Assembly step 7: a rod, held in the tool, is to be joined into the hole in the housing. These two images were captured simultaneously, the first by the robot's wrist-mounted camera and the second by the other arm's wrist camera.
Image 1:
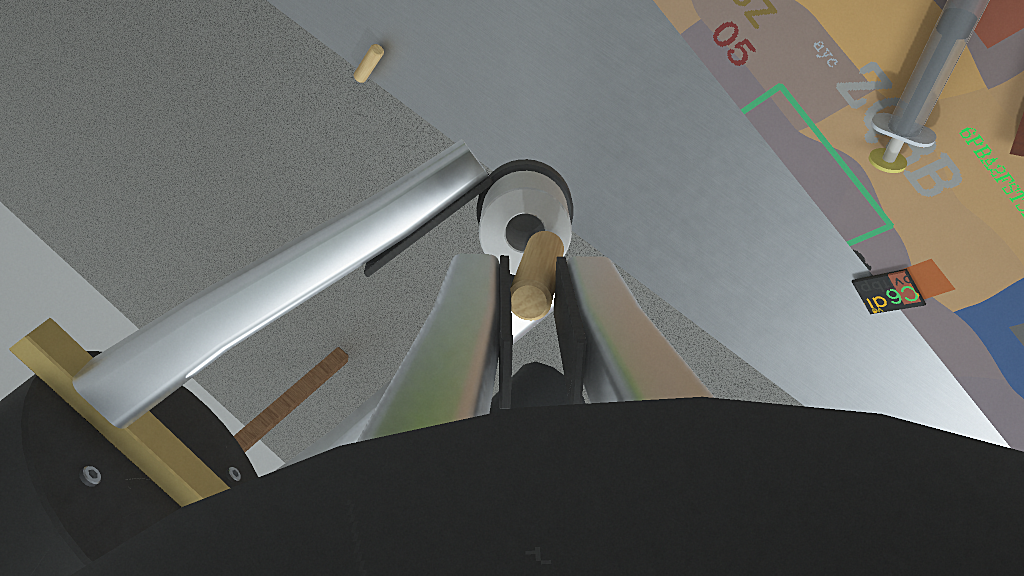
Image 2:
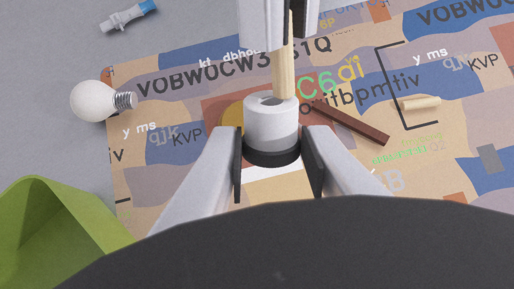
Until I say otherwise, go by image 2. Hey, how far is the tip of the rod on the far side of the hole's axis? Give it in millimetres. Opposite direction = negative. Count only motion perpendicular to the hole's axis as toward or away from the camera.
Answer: 2
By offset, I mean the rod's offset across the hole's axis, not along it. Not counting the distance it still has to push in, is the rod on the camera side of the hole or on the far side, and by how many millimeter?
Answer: On the far side, 2 mm.
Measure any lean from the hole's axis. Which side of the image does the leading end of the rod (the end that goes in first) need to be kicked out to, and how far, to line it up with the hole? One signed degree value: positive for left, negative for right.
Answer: 4°
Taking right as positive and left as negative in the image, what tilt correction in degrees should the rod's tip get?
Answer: -4°
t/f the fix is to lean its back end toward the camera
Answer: false
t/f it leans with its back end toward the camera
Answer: true
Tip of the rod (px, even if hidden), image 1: (545, 247)
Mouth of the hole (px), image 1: (525, 233)
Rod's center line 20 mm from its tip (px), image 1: (536, 277)
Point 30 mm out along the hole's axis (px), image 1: (525, 279)
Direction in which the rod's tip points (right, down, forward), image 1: [0.14, -0.36, 0.92]
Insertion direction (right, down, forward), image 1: [0.01, -0.37, 0.93]
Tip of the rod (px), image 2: (284, 95)
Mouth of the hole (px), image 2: (270, 100)
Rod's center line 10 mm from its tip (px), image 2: (282, 72)
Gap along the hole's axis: 1 mm
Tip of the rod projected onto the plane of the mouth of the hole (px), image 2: (284, 97)
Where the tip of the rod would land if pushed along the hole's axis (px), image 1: (545, 246)
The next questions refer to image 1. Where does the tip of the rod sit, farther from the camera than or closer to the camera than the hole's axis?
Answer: Farther
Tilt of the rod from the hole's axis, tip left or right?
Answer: Right
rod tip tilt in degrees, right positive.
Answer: 7
